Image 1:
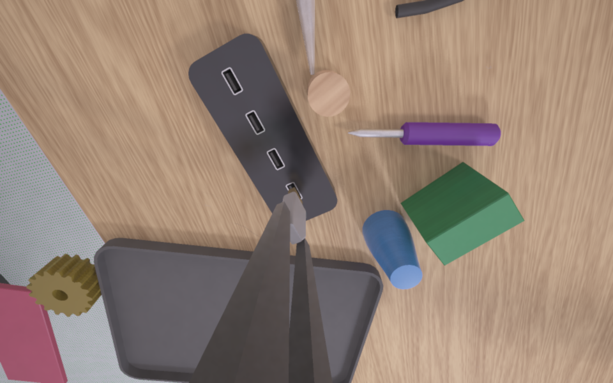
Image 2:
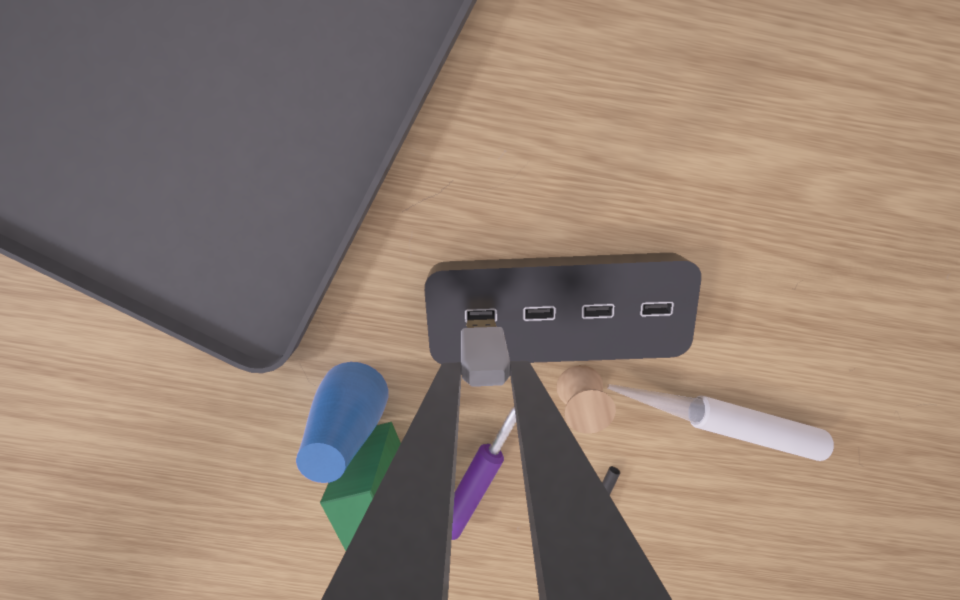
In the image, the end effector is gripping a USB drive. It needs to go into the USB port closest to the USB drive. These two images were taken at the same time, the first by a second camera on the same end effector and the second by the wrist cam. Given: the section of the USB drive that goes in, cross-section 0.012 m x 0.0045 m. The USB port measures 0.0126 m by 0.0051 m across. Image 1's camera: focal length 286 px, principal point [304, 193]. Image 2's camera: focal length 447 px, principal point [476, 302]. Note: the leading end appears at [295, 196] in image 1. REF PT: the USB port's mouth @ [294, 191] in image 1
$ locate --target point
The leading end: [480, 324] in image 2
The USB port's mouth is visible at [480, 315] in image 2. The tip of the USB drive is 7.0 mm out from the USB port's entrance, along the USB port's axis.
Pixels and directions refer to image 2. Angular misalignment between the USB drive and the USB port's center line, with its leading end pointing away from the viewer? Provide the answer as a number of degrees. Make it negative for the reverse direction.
0.0

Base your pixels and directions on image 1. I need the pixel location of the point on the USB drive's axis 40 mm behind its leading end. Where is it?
[292, 229]

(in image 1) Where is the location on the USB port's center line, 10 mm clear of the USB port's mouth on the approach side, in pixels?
[293, 198]

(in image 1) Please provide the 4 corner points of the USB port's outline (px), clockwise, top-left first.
[286, 185], [293, 182], [301, 198], [295, 200]

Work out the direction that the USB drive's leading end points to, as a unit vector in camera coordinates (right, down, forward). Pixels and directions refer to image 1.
[0.01, -0.41, 0.91]

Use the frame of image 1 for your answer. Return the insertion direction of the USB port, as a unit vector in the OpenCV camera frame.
[0.00, -0.44, 0.90]

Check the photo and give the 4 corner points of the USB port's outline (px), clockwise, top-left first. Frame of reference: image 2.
[466, 310], [495, 309], [495, 320], [466, 321]

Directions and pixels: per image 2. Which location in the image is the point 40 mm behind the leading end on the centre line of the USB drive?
[486, 371]

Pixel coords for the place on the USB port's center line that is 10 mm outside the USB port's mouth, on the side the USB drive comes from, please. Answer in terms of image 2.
[481, 324]

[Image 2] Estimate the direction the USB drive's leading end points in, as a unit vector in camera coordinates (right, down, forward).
[-0.03, -0.34, 0.94]

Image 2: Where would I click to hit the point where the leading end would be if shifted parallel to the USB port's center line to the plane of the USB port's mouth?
[480, 318]

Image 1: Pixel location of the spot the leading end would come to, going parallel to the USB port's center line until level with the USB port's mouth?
[295, 191]
